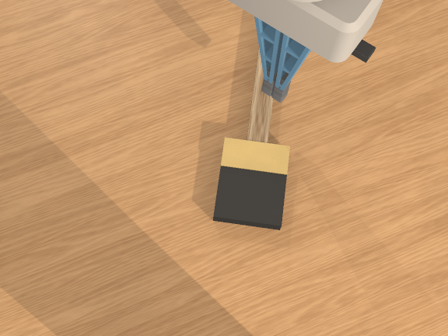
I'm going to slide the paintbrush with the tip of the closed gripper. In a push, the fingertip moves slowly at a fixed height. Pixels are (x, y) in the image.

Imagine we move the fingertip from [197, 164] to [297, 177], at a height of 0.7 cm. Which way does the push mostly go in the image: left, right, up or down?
right

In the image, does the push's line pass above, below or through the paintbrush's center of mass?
Below it

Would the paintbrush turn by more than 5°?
Yes
